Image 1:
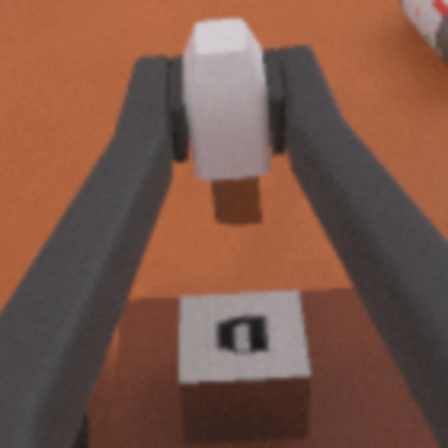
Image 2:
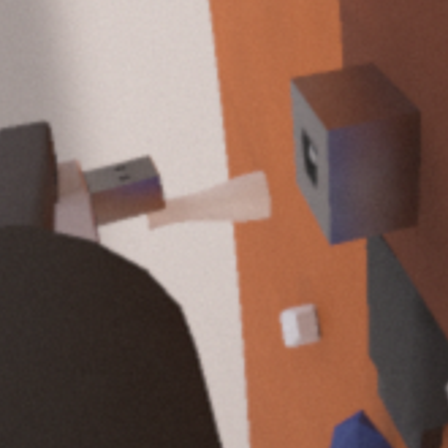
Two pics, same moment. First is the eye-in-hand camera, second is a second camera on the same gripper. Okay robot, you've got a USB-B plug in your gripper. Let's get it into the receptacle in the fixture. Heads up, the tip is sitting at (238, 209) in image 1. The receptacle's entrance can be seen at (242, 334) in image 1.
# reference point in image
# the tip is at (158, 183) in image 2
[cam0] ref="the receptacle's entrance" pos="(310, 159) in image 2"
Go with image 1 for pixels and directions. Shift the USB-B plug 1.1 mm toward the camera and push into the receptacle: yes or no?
No. Swing the USB-B plug's tail end 3 deg right and 7 deg away from the camera, pivoting on its tip. Then make that move, and push it straight in.
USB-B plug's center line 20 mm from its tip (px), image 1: (227, 108)
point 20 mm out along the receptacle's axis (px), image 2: (195, 180)
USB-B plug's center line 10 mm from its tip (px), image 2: (101, 198)
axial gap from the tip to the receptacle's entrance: 26.0 mm
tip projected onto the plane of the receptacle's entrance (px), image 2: (308, 156)
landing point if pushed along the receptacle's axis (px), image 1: (242, 330)
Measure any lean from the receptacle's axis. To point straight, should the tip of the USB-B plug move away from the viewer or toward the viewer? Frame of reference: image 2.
toward
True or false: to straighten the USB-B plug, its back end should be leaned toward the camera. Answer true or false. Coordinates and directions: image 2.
false
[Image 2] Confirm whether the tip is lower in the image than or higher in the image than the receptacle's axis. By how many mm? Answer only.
higher, 0.6 mm
